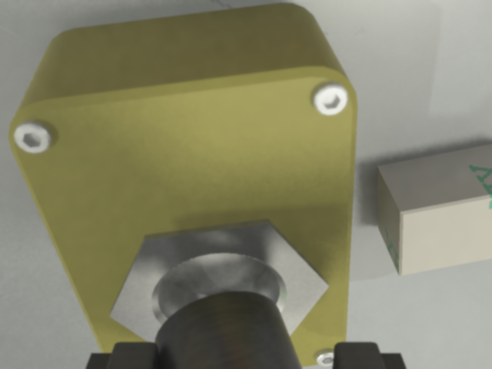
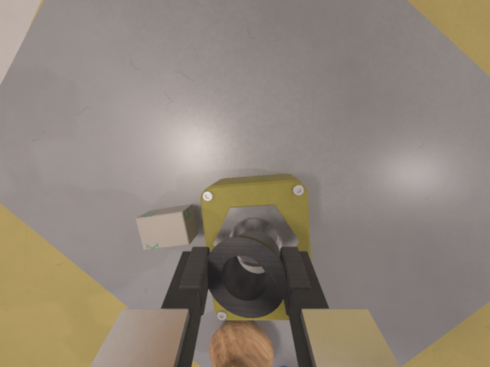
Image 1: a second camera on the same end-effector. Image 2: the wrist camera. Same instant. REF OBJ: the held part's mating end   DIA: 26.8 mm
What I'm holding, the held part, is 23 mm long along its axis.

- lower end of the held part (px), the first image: (219, 333)
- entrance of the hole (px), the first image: (219, 301)
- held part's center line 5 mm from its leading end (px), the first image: (225, 354)
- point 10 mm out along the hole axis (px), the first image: (222, 338)
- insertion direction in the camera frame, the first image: [-0.10, -0.61, 0.78]
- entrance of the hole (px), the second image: (255, 242)
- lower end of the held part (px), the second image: (255, 255)
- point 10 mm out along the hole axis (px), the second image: (254, 250)
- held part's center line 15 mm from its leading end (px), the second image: (248, 269)
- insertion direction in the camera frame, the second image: [0.10, -0.16, 0.98]
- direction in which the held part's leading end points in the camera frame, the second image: [0.27, -0.11, 0.96]
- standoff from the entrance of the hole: 1.0 cm
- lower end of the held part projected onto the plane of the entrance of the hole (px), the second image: (256, 246)
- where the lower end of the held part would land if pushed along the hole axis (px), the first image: (216, 295)
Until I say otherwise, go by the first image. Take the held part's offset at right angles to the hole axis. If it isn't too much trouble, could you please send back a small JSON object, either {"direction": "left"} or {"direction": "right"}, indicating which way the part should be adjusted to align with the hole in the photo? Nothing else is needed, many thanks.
{"direction": "right"}
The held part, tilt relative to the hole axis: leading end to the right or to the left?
left
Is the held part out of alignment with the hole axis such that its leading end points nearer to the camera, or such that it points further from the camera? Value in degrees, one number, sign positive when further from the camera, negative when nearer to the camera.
-2.8
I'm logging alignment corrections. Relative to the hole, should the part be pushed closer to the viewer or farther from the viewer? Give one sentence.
It should be pushed farther from the viewer.
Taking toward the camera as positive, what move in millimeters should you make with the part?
-2 mm
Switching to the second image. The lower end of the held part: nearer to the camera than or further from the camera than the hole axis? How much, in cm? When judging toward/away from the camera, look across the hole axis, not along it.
further, 0.2 cm
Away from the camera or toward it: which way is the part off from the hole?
away
